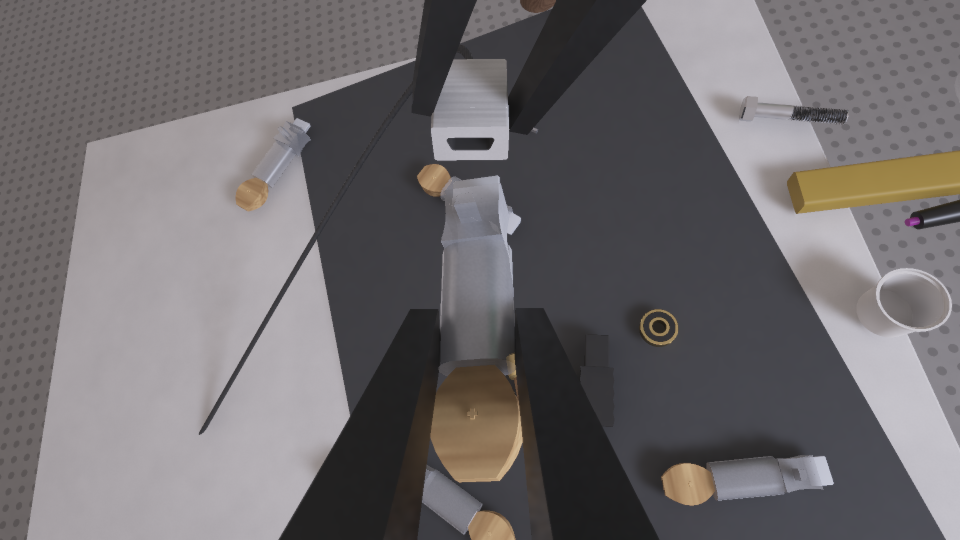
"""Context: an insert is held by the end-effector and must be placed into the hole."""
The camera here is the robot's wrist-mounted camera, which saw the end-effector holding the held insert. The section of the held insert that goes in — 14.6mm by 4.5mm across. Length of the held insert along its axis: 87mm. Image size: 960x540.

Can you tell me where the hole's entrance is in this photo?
[470, 144]

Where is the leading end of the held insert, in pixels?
[477, 182]

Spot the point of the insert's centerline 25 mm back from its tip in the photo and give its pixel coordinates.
[477, 250]

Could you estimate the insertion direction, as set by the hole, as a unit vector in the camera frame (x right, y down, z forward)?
[0.00, -0.86, 0.50]

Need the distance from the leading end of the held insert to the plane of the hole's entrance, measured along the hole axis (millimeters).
22.5

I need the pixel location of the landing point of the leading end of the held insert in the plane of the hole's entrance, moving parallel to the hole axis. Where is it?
[477, 130]

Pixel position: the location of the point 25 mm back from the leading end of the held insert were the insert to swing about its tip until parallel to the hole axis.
[477, 250]

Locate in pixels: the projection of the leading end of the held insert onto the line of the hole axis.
[470, 196]

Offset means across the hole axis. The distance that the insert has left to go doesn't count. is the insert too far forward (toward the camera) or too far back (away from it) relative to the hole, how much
too far forward, 6.6 mm

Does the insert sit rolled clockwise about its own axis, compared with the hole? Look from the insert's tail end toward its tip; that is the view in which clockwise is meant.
no

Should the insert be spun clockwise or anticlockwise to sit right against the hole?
clockwise

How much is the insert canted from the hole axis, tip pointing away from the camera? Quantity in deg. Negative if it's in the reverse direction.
0
